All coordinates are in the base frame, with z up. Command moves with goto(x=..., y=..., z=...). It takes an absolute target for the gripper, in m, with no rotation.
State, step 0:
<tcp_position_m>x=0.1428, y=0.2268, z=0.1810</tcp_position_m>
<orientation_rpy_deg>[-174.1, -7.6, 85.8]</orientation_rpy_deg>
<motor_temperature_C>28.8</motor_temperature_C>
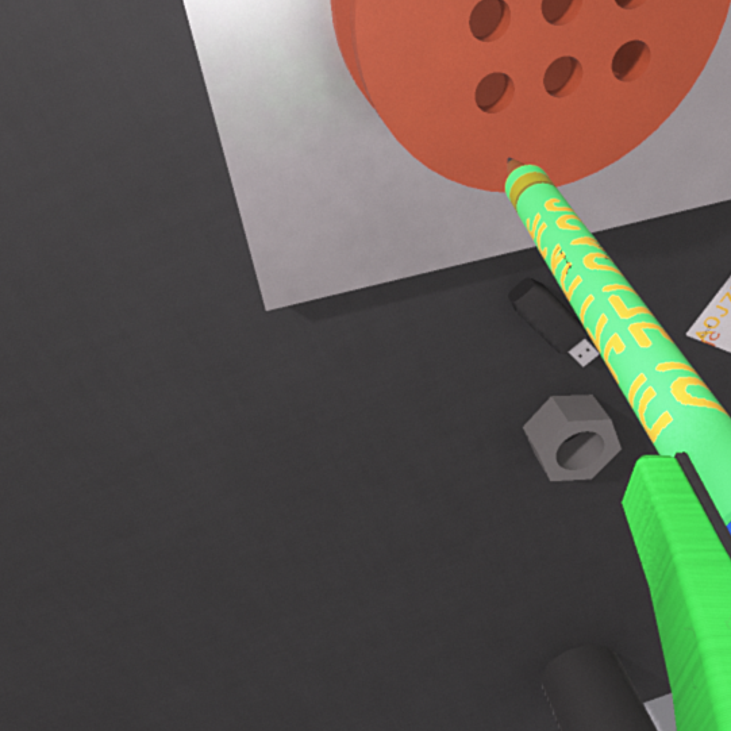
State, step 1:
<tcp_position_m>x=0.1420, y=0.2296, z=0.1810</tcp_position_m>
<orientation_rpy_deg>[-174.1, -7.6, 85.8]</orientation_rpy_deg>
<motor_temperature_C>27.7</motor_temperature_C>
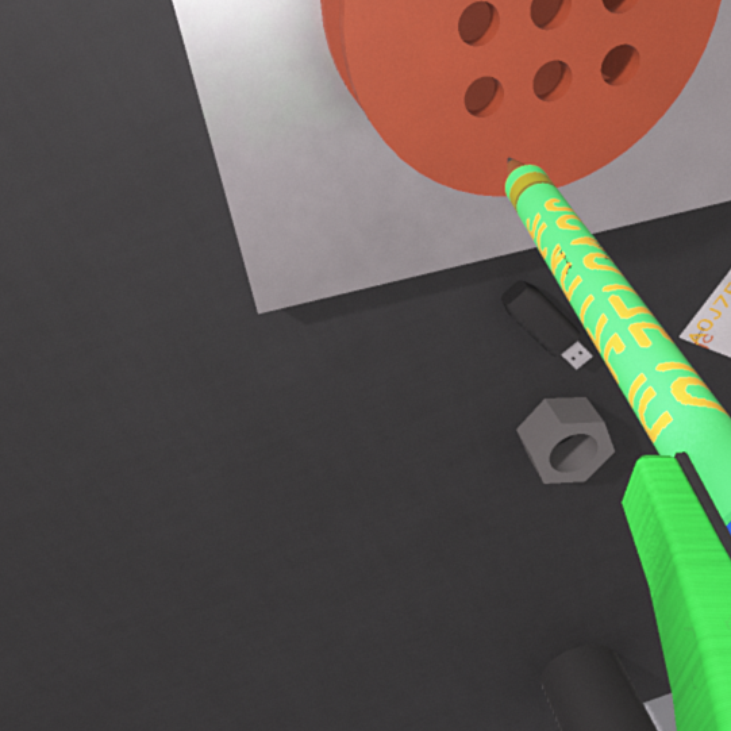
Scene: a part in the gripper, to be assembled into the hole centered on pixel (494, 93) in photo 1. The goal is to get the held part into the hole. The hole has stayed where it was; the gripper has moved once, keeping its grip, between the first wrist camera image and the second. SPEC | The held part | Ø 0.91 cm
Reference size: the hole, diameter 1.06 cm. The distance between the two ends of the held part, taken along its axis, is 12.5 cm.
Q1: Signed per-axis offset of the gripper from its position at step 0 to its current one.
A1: x=-0.0008, y=0.0028, z=0.0000
